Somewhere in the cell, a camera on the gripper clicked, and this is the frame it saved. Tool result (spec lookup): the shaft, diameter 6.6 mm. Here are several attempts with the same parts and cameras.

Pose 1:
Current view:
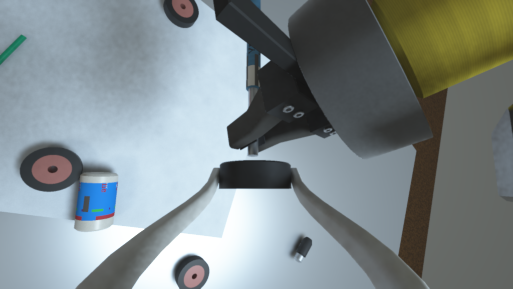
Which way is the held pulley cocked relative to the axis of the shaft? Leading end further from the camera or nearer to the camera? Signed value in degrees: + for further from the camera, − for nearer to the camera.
-3
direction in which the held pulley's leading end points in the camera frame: [0.00, -0.98, 0.20]
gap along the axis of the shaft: 5 mm

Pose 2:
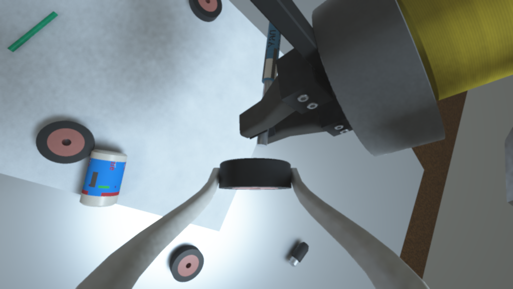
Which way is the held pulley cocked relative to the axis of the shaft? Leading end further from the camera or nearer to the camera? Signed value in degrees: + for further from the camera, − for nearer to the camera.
-1
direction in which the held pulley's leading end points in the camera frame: [0.00, -0.97, 0.24]
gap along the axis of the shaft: 12 mm

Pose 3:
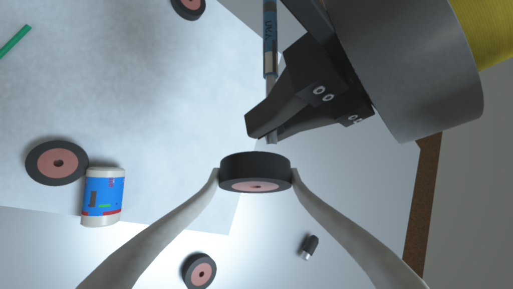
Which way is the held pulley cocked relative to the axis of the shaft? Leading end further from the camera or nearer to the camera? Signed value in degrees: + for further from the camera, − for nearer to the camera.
9
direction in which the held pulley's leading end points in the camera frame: [-0.01, -0.92, 0.39]
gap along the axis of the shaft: 9 mm

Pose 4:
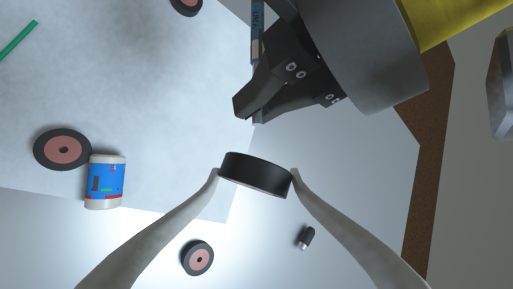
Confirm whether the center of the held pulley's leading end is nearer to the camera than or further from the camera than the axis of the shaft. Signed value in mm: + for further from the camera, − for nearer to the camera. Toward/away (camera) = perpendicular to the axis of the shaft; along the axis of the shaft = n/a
0
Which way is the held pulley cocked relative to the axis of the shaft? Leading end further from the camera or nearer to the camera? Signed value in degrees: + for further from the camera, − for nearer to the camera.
0
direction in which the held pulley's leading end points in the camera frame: [0.32, -0.92, 0.24]
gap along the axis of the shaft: 25 mm

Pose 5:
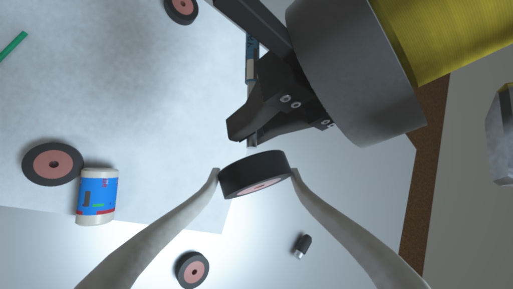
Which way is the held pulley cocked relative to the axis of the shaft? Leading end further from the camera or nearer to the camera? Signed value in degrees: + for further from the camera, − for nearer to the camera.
4
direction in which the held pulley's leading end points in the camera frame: [-0.34, -0.90, 0.28]
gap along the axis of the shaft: 10 mm
